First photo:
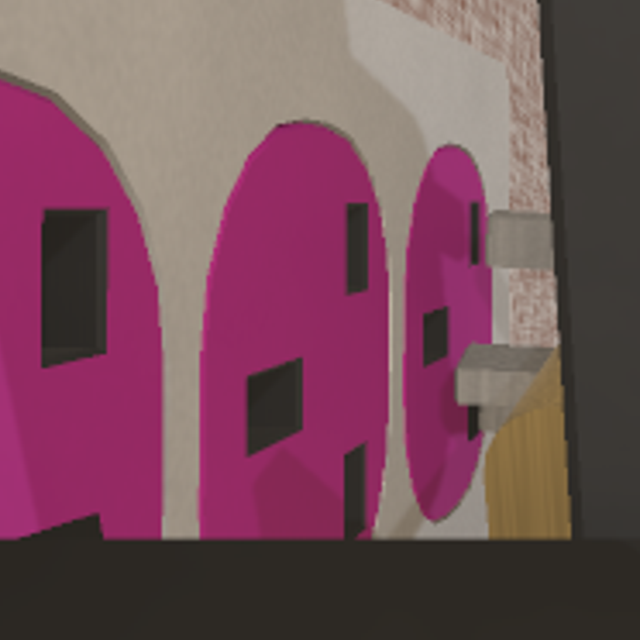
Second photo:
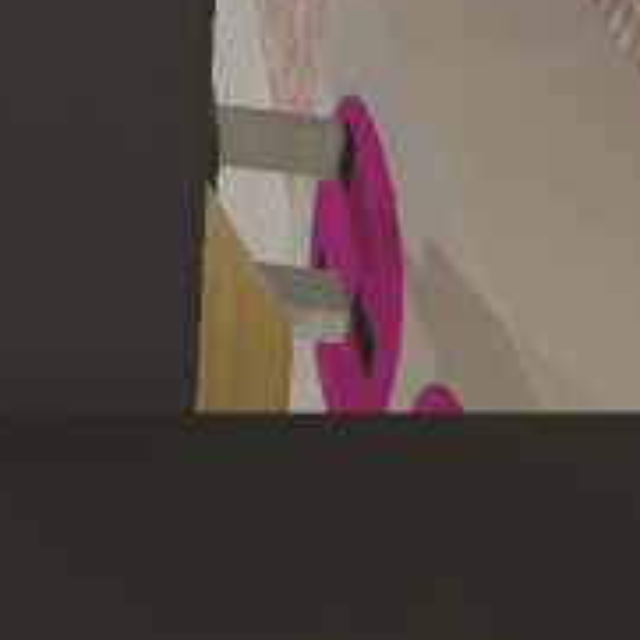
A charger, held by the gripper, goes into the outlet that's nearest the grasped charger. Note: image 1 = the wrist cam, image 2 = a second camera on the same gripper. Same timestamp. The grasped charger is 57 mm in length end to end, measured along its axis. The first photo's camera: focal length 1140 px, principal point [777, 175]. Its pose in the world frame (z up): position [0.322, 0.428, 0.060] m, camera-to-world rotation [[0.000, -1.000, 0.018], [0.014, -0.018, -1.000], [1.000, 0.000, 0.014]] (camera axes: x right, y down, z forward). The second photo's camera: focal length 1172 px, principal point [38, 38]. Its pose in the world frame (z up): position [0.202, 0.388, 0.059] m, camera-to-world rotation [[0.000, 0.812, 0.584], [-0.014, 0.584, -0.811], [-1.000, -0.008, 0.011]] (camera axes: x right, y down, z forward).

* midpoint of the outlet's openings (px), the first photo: [454, 327]
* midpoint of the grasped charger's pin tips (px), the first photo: [471, 348]
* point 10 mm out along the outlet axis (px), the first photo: [538, 327]
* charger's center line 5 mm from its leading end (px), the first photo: [514, 350]
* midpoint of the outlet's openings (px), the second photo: [348, 281]
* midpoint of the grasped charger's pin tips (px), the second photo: [333, 269]
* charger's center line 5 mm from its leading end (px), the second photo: [291, 264]
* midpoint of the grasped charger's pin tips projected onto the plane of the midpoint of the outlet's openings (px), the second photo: [352, 269]
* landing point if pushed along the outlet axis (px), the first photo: [453, 348]
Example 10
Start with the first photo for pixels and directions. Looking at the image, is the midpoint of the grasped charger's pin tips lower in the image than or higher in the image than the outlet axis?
lower
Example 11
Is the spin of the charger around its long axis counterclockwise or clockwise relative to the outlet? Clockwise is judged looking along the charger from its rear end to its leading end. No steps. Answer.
counterclockwise
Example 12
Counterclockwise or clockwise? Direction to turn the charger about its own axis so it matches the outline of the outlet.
clockwise
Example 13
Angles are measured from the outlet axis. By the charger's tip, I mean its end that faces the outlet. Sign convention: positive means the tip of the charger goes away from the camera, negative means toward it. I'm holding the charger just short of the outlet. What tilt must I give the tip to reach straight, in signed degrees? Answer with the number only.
5.7
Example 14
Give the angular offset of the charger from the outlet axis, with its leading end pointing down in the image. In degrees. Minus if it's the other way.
-3.1
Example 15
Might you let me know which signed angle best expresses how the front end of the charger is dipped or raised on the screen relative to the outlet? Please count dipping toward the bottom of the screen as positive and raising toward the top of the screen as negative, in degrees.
-3.1°
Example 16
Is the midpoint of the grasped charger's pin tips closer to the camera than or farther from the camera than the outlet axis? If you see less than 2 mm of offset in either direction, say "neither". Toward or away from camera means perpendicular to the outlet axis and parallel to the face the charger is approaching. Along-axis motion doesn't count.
neither
